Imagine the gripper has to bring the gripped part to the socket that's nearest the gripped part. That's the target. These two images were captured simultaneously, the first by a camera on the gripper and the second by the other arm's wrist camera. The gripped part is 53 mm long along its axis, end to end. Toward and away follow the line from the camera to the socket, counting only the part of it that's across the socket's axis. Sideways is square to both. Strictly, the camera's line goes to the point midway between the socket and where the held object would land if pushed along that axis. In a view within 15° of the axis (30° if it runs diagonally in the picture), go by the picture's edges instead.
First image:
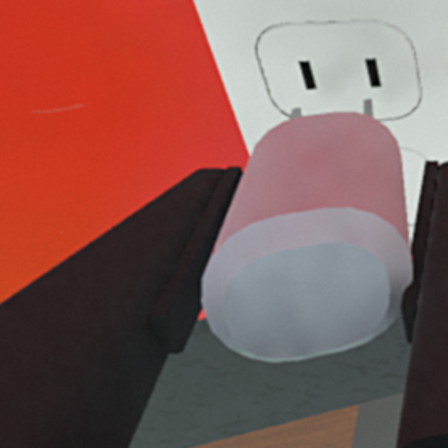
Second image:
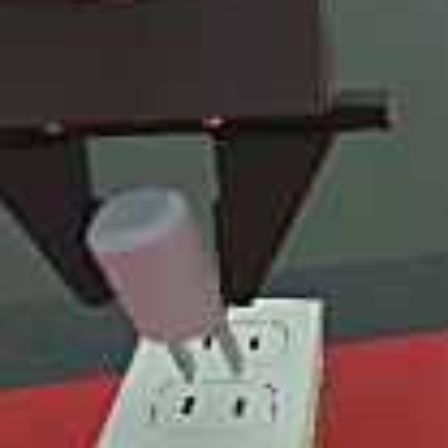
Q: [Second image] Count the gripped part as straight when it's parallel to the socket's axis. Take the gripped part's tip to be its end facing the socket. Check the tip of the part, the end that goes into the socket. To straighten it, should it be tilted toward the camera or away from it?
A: Toward the camera

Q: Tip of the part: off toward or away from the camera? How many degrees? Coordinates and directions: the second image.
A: Away, 13°

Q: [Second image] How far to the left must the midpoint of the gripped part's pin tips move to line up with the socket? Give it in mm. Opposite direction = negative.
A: 1

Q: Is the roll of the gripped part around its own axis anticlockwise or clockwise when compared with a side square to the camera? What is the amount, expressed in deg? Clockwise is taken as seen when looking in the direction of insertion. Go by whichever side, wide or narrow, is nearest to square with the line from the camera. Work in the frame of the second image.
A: Can't tell exactly from this view: somewhere between 32 degrees clockwise and 0 degrees. A closer look or another angle would help.

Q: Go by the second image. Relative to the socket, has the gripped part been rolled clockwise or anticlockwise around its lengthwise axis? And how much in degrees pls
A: clockwise, 2 degrees

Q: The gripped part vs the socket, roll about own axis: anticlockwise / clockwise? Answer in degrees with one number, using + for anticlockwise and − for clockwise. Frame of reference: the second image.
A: -2

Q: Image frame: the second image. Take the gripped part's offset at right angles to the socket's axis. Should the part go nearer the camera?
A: Yes

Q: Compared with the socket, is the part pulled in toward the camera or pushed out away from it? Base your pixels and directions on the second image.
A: Pushed out

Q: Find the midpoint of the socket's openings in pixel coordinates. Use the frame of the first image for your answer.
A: (340, 74)

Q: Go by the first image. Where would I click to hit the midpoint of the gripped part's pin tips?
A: (334, 118)

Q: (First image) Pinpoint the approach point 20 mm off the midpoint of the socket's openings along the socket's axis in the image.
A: (309, 144)

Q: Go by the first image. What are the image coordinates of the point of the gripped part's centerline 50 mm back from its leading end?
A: (312, 282)

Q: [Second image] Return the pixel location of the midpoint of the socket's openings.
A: (213, 406)

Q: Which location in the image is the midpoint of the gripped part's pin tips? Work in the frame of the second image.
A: (216, 371)

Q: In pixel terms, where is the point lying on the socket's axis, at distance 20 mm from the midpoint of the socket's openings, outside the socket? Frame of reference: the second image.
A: (208, 336)

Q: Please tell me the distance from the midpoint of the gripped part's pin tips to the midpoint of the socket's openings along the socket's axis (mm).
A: 7 mm

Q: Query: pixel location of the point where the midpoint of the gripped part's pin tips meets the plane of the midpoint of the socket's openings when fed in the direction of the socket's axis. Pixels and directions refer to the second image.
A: (218, 395)

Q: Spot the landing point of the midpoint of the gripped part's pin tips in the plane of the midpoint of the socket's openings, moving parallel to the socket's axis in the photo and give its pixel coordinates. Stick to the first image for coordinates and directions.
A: (344, 94)

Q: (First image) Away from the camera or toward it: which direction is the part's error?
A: Away from the camera.

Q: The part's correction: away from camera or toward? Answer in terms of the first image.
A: Toward the camera.

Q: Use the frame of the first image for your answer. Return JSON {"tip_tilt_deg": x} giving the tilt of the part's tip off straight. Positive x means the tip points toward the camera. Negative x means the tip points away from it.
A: {"tip_tilt_deg": -21}
